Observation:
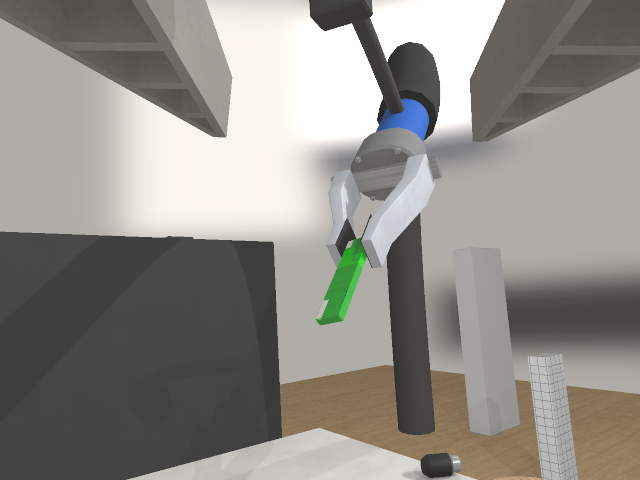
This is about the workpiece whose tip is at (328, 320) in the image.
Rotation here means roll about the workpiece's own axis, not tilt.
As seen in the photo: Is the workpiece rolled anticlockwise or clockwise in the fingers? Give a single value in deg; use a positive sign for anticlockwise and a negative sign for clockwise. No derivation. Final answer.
11.0
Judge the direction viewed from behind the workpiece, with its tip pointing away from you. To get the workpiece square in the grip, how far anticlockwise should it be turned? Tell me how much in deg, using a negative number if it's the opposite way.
11.0
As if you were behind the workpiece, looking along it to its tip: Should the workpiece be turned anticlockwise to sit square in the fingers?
yes
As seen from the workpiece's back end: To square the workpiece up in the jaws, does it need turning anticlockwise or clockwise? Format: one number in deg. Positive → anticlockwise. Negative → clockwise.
11.0
